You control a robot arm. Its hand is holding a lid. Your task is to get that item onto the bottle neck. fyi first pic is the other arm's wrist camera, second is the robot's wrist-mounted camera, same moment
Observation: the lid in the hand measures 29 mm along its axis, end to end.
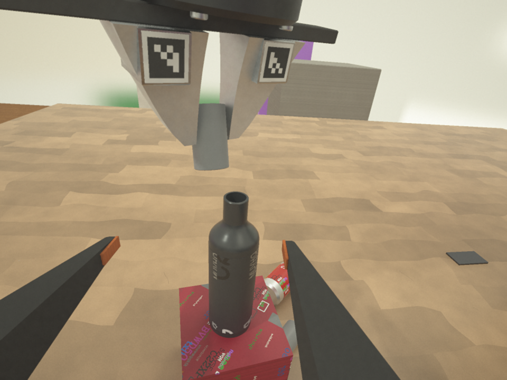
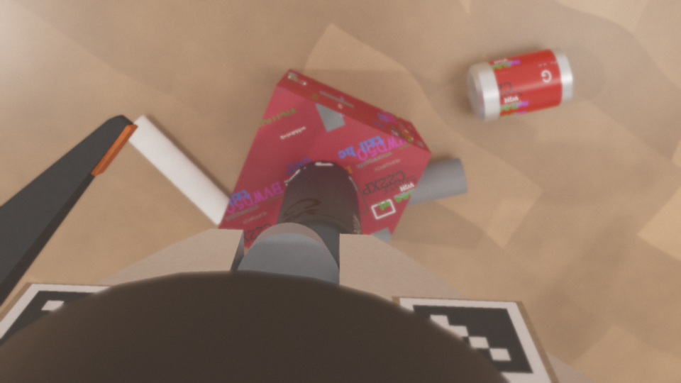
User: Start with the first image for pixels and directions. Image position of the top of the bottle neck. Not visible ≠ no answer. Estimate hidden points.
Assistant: [236, 197]
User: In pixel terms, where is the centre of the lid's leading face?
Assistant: [211, 167]
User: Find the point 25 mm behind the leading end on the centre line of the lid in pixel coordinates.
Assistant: [207, 113]
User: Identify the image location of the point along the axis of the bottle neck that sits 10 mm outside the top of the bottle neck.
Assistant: [237, 178]
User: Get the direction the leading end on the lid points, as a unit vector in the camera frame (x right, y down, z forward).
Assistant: [0.04, 0.97, 0.22]
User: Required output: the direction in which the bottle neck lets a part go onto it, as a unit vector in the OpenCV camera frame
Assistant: [-0.07, 0.88, 0.47]
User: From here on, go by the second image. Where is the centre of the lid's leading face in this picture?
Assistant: [288, 263]
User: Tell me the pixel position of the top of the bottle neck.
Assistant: [312, 306]
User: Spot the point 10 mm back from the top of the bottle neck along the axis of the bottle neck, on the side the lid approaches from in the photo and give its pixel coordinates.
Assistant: [310, 328]
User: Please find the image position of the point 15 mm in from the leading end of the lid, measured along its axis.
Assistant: [288, 273]
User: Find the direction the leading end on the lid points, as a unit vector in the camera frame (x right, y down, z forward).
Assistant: [-0.08, 0.00, 1.00]
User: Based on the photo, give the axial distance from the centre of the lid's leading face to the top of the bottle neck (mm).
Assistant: 10 mm
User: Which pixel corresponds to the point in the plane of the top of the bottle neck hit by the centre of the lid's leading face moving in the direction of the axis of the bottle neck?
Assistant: [292, 244]
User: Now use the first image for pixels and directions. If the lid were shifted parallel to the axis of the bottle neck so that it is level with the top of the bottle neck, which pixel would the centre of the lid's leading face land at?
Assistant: [211, 186]
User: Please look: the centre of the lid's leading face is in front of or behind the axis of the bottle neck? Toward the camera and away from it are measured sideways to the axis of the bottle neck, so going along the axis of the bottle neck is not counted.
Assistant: Behind
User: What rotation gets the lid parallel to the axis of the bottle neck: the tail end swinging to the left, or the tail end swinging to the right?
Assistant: Right
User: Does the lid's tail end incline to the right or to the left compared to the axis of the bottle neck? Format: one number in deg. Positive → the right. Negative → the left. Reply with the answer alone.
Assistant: -5
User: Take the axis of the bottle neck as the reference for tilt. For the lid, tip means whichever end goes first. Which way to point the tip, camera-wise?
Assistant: Away from the camera.
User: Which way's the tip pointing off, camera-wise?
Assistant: Toward the camera.
